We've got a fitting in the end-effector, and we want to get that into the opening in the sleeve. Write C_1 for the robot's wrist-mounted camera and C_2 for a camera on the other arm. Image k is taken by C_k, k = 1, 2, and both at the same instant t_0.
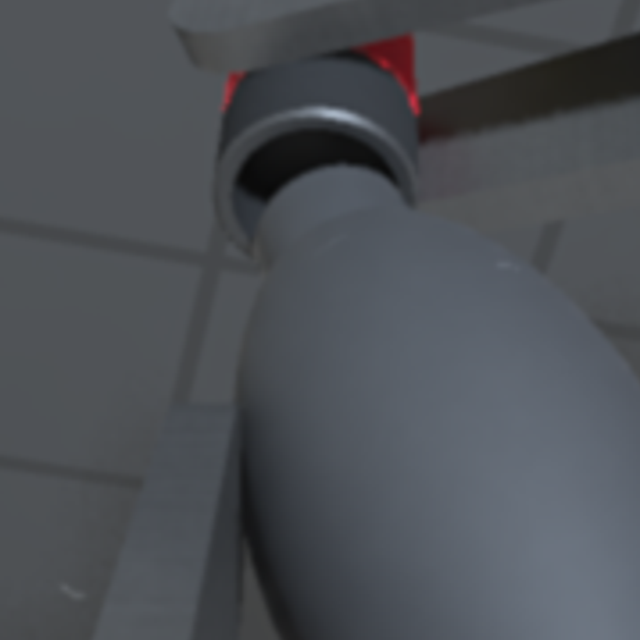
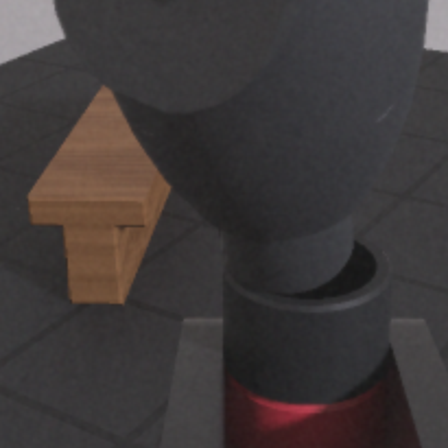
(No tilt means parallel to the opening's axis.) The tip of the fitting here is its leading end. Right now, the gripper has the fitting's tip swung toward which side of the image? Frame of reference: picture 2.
Right

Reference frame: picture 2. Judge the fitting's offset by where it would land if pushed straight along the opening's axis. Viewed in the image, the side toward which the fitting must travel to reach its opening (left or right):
Right

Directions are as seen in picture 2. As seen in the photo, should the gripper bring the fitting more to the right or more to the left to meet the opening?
It should bring it more to the right.

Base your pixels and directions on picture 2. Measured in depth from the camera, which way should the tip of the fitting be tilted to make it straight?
Toward the camera

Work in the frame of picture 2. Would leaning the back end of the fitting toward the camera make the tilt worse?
Yes

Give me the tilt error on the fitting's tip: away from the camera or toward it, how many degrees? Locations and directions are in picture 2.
Away from the camera, 17°
